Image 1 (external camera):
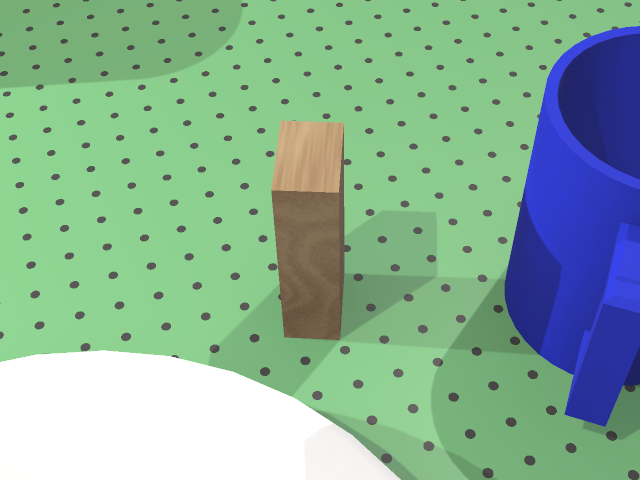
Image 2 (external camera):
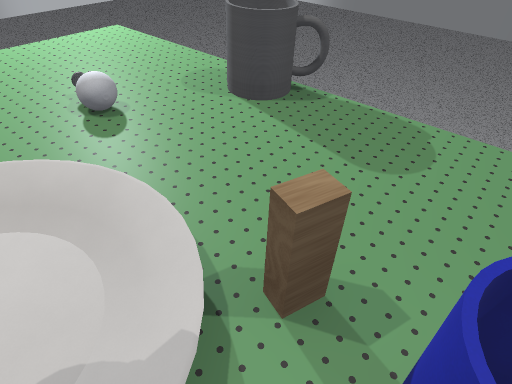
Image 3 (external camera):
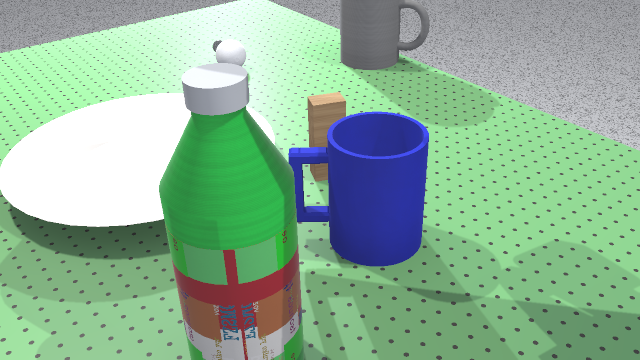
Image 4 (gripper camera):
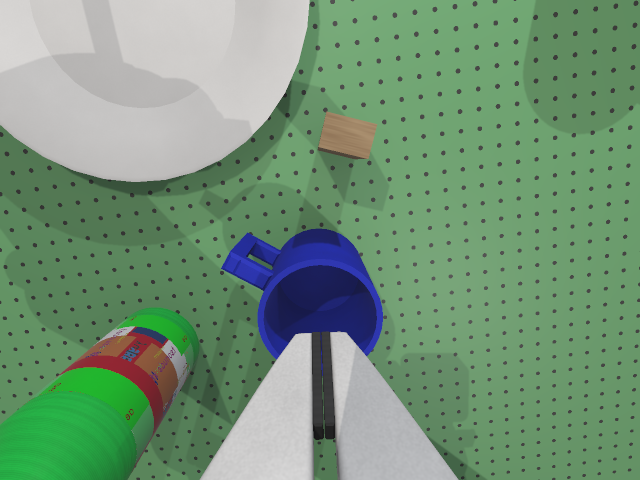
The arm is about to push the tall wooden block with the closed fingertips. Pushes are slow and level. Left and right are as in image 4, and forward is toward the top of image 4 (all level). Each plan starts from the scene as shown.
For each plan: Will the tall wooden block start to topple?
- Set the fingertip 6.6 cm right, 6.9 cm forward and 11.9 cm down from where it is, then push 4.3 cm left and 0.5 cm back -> Yes.
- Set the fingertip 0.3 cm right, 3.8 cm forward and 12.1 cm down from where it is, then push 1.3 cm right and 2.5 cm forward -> Yes.
